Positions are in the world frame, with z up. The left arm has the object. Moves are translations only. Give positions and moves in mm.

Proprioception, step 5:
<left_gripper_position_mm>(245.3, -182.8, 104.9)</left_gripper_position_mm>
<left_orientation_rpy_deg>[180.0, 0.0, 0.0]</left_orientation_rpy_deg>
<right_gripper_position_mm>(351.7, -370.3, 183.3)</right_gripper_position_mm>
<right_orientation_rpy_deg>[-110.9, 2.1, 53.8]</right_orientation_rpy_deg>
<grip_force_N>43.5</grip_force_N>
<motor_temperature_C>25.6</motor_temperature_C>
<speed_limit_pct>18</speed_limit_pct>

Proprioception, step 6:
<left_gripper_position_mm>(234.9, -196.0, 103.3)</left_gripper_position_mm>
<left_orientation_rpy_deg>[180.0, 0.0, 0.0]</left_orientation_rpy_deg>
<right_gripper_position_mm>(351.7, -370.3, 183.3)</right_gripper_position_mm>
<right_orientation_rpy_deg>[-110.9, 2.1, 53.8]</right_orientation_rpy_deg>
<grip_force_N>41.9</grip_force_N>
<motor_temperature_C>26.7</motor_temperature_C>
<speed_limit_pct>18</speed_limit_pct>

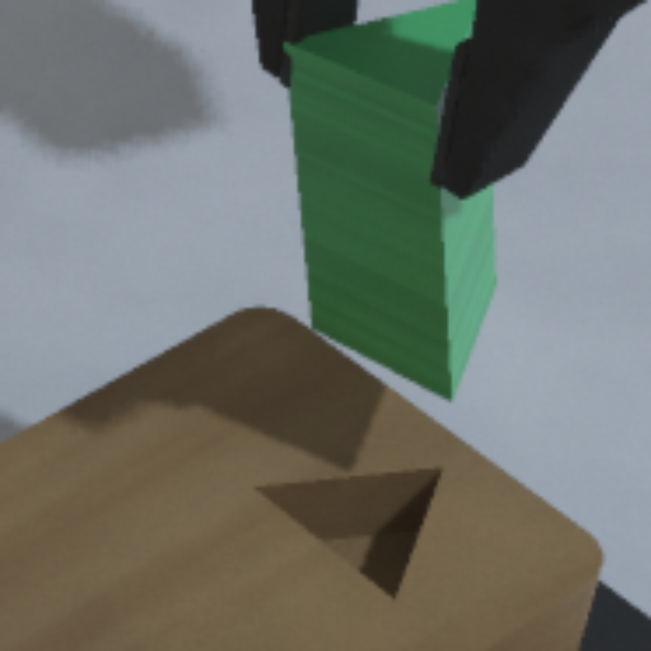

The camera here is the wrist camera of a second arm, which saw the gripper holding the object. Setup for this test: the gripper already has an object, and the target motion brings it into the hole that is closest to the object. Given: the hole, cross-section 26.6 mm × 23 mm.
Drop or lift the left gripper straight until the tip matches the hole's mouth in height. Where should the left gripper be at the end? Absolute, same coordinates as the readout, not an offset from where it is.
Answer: (234.9, -196.0, 85.3)

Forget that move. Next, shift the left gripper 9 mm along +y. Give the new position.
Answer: (234.9, -187.0, 103.3)
